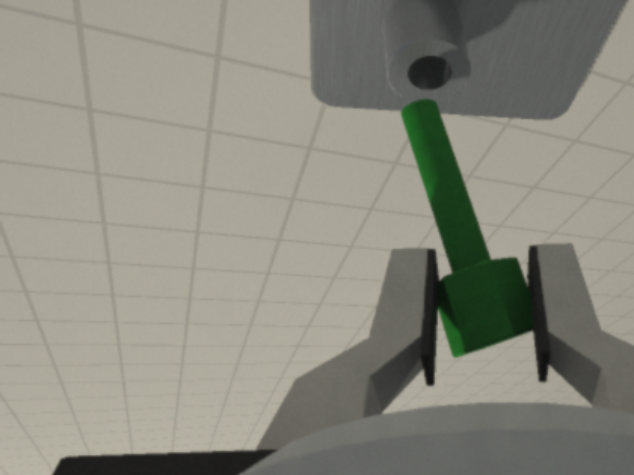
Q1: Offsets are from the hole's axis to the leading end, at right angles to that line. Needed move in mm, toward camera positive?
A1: 2 mm

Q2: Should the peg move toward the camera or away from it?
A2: toward

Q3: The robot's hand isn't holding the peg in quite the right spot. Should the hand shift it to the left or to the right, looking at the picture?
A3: It should shift it to the right.

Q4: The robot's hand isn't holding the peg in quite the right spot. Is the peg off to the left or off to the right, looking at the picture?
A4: It's off to the left.

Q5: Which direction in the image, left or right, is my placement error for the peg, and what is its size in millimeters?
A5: Left, 4 mm

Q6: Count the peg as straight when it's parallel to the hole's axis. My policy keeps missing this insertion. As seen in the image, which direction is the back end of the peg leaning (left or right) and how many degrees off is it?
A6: Right, 10 degrees

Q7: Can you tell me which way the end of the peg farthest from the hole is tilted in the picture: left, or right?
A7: Right

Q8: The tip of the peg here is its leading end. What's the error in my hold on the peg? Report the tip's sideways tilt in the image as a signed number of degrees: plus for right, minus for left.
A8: -10°

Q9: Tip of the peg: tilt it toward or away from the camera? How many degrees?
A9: Away, 16°

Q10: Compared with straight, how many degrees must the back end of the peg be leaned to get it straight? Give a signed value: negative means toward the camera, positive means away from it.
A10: -16°
